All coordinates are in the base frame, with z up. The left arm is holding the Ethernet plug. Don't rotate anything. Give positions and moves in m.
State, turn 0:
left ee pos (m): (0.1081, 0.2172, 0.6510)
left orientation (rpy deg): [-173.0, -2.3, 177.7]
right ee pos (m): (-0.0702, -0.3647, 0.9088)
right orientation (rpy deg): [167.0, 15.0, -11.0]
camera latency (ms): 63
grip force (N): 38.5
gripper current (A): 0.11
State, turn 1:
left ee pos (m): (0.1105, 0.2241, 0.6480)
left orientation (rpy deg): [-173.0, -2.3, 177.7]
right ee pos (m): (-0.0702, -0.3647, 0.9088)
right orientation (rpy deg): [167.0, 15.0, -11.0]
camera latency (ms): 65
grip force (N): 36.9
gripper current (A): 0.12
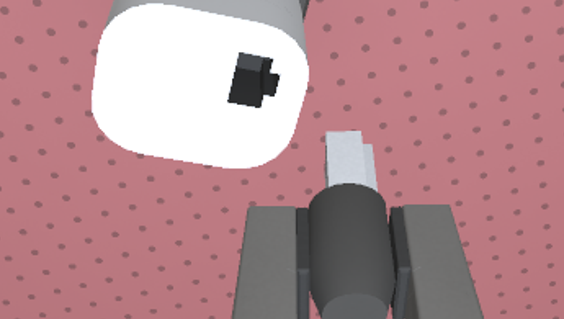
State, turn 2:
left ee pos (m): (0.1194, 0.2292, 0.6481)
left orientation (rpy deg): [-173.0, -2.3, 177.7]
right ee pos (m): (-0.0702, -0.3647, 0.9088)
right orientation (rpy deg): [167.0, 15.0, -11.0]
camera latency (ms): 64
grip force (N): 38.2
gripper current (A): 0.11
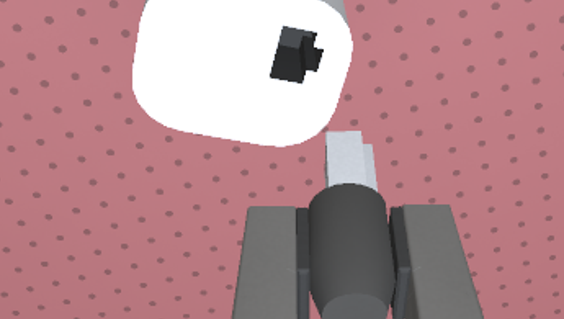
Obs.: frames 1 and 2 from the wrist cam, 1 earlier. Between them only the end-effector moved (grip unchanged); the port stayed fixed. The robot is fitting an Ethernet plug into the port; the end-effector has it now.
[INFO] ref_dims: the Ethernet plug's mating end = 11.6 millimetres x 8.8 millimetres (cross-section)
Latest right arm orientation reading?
[167.0, 15.0, -11.0]
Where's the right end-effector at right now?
(-0.0702, -0.3647, 0.9088)
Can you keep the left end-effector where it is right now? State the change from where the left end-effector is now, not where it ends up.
(0.0000, 0.0000, 0.0000)
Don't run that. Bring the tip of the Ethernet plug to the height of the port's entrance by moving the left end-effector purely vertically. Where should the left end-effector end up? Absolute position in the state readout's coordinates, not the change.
(0.1194, 0.2292, 0.6324)
